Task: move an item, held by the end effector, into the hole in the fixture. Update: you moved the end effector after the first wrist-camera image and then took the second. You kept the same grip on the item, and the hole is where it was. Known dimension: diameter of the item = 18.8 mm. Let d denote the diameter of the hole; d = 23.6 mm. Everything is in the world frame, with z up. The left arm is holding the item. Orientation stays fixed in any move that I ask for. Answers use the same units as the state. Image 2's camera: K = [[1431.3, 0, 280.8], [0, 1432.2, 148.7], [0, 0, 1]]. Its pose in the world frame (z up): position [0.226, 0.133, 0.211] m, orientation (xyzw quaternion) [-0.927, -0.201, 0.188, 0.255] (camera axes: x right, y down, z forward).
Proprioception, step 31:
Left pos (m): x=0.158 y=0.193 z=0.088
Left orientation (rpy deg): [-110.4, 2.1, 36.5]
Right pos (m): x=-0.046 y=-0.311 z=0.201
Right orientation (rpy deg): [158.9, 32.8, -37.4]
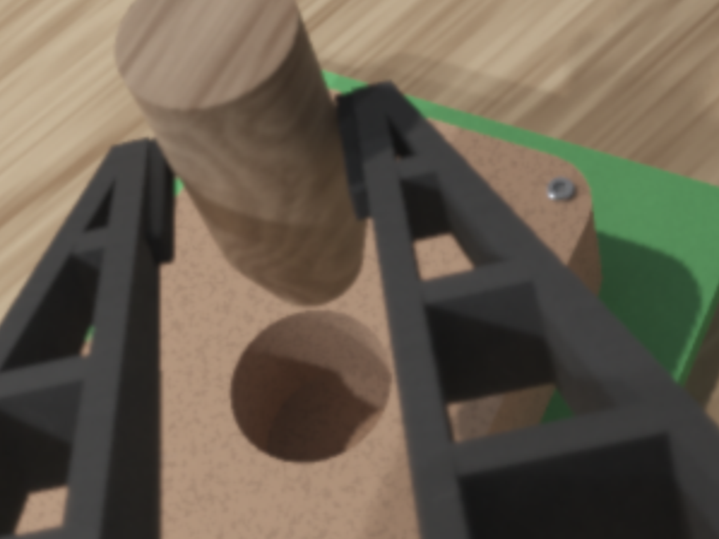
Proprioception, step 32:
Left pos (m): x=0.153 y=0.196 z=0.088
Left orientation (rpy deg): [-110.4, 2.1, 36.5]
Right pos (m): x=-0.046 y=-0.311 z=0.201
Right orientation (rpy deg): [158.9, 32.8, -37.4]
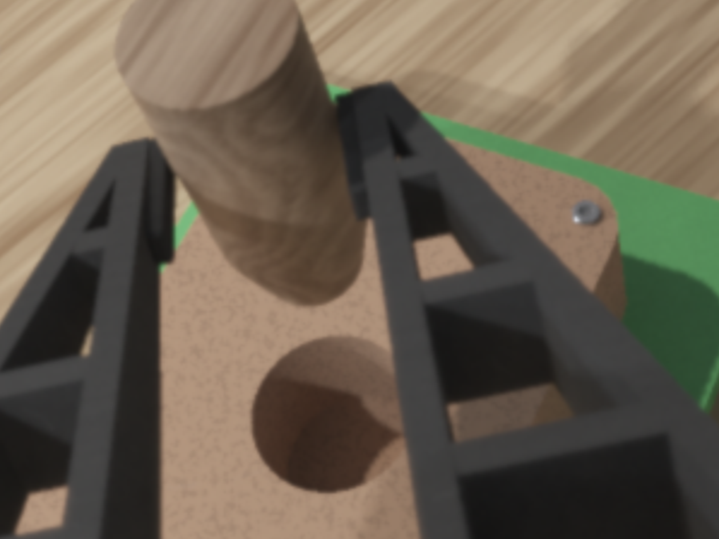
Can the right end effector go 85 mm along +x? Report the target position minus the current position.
x=0.085 y=0.000 z=0.000
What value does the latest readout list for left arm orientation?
[-110.4, 2.1, 36.5]
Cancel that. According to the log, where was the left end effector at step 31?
x=0.158 y=0.193 z=0.088
